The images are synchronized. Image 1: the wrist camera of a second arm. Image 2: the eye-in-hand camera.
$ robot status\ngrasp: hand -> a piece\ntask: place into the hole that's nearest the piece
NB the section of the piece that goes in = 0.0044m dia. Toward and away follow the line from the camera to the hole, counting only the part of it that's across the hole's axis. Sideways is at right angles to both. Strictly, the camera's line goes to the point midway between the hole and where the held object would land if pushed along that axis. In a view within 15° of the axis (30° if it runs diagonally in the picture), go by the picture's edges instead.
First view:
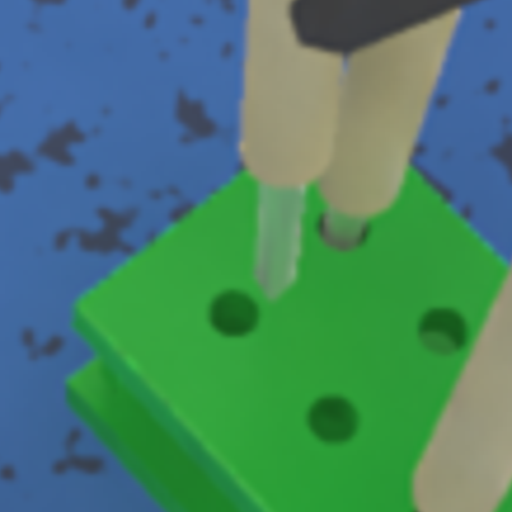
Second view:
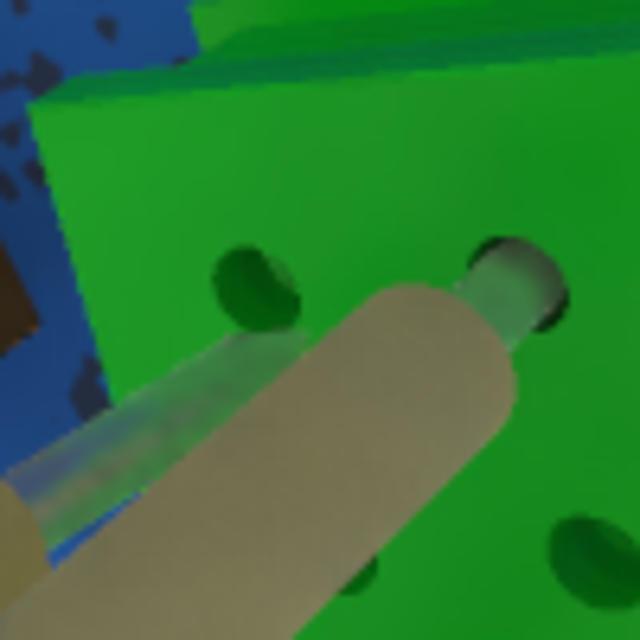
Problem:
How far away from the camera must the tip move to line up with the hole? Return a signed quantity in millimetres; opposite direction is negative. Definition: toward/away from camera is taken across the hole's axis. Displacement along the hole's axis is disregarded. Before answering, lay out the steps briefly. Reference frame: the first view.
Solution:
The first view: tip at (272, 299), hole at (234, 313)
The second view: tip at (306, 333), hole at (256, 291)
Let g be the gap along the axis, d the offset away from the first view's camera, and s the offset to the right in the first view
s ≈ 3.7 mm
In the first view it looks 2.4 mm out along the axis: 0.44 g + 0.9 d - 0.01 s = 2.4
In the second view it looks -0.6 mm out along the axis: 0.6 g - 0.79 d - 0.07 s = -0.6
Solving: g = 1.8 mm, d = 1.8 mm
Answer: -1.8

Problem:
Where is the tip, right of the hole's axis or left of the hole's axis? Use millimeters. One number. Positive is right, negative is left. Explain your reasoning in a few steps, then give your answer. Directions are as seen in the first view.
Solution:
Tip at (272, 299), hole at (234, 313)
Gap along the axis ≈ 1.8 mm
Pushed straight in, it lands at (270, 306)
Its miss has a component of 33.6 px right
Scale that way ≈ 8.99 px/mm
Offset = 33.6 / 8.99 = 3.7 mm
Answer: 3.7

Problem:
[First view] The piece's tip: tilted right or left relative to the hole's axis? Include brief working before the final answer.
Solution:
Tip at (272, 299)
50 mm back along its center line: (295, 48)
If it were straight, that would be at (336, 56)
The difference has a component of 42.2 px left
At about 10.99 px/mm, that's 42.2 / 10.99 = 3.8 mm
Its rear end leans asin(3.8 / 50) = 4° that way, so its tip points right
Answer: Right
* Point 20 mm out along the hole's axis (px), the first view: (253, 229)
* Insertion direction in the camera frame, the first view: [0.00, 0.29, 0.96]
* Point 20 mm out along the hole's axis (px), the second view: (84, 429)
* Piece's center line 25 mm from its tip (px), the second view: (61, 490)
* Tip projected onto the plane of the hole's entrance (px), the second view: (320, 321)

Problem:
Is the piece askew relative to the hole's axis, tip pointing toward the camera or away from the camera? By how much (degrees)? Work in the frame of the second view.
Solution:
0°
